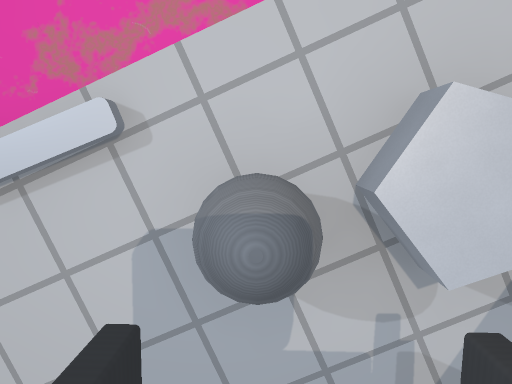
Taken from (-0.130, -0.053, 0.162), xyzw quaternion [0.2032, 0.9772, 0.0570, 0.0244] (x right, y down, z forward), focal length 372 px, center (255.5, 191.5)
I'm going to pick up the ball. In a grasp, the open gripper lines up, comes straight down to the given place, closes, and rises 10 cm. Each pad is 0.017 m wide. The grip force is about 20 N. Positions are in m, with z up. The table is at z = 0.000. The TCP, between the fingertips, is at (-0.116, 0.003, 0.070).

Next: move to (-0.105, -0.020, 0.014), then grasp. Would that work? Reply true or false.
true

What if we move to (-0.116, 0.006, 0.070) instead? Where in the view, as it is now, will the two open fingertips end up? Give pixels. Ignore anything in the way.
(147, 371) and (464, 379)
